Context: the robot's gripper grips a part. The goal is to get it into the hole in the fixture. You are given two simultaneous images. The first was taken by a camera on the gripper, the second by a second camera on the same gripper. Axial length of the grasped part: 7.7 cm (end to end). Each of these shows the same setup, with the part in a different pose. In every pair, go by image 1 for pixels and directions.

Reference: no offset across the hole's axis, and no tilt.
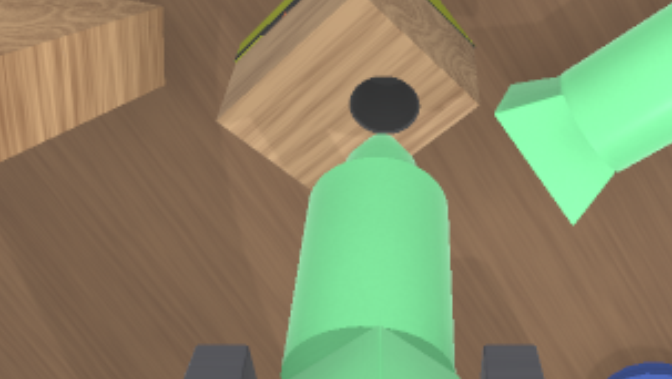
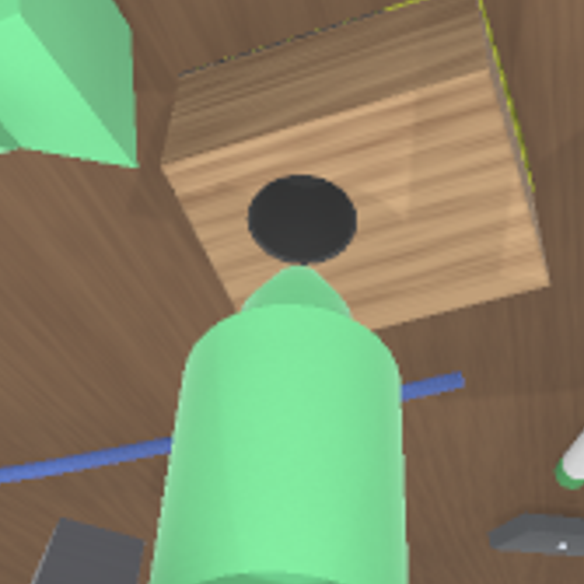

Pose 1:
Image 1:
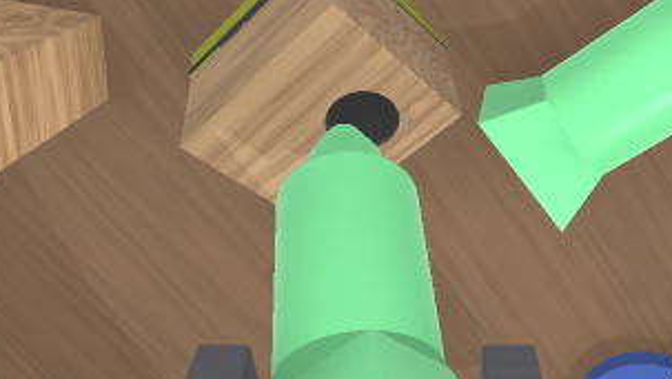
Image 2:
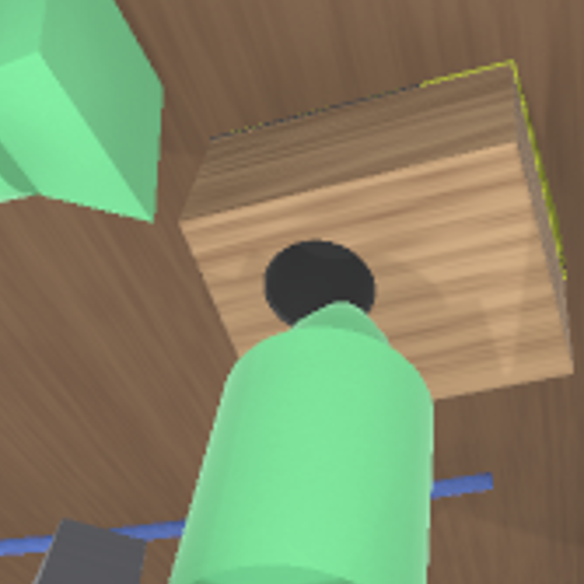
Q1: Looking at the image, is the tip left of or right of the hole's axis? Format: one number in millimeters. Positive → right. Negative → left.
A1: -5
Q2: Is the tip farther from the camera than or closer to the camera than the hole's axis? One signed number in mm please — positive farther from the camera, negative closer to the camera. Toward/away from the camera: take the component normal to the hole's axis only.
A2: 0
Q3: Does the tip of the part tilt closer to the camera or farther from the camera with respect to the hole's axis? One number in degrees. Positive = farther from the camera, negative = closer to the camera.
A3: 0.1
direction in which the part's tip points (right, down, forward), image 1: [-0.11, -0.70, 0.70]
